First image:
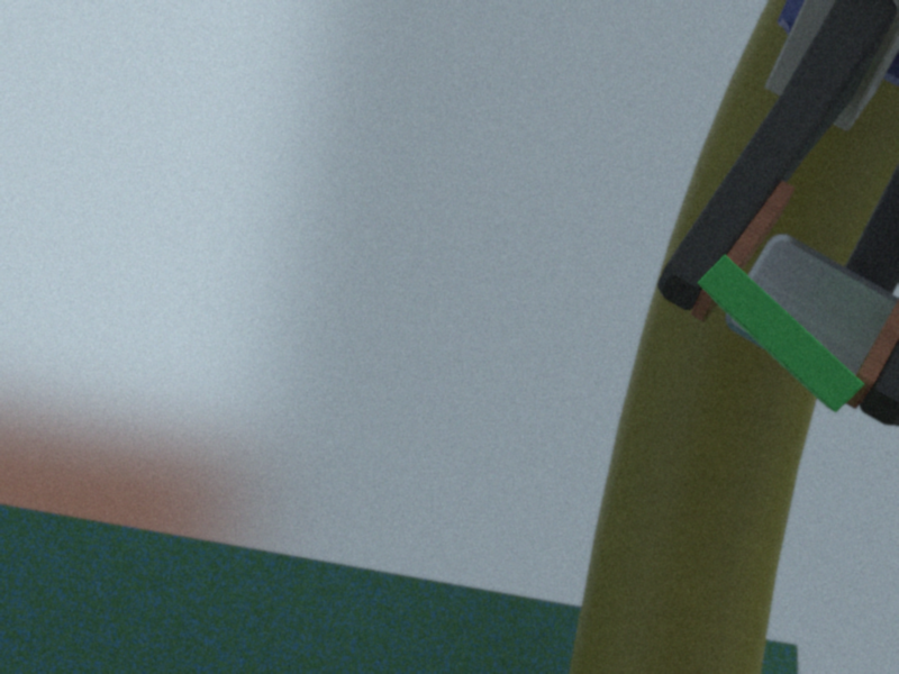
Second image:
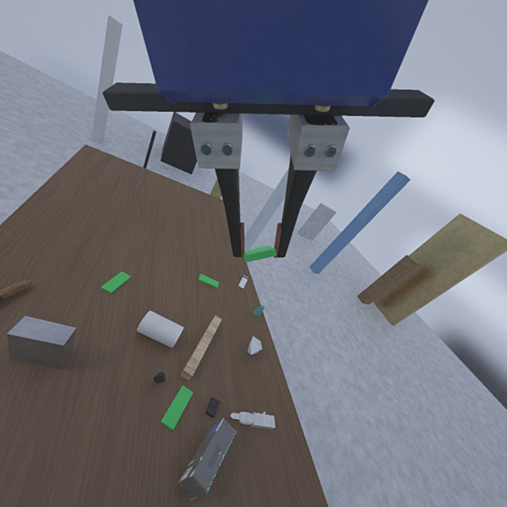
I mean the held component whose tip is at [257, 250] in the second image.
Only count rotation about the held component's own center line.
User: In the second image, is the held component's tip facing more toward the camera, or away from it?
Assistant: away
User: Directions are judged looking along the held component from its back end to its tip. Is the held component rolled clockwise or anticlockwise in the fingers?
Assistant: anticlockwise
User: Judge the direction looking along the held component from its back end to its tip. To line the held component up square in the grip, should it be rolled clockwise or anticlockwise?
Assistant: clockwise
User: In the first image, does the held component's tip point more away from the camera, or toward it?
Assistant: toward
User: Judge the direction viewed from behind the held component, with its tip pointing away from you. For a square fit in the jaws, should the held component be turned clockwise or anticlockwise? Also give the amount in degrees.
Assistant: 13.6° clockwise
